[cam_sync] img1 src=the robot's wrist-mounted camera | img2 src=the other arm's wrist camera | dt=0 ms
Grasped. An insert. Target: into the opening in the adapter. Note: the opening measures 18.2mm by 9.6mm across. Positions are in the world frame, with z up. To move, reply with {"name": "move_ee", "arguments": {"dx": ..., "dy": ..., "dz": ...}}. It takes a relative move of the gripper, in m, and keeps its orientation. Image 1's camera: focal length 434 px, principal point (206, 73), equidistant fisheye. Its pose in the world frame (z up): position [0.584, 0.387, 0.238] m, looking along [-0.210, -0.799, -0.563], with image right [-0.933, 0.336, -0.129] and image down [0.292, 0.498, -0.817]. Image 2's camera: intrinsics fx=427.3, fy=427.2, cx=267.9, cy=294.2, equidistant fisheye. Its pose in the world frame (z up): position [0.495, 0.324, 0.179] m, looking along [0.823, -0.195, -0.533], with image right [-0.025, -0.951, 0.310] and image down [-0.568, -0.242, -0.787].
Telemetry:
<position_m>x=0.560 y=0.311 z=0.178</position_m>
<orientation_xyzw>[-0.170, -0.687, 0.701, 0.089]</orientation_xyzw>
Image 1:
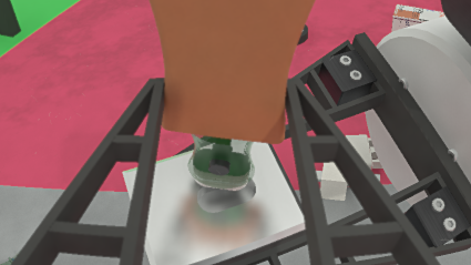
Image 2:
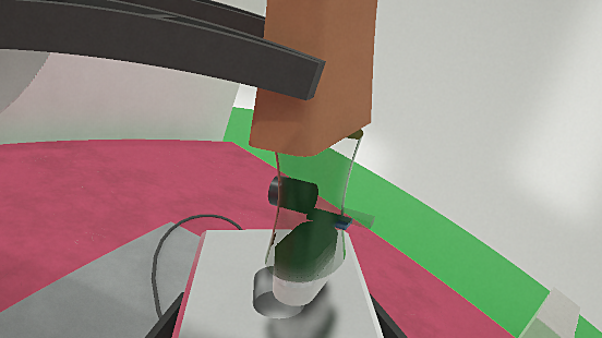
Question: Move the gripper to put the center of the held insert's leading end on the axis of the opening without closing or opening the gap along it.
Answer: {"name": "move_ee", "arguments": {"dx": 0.000, "dy": 0.005, "dz": -0.001}}
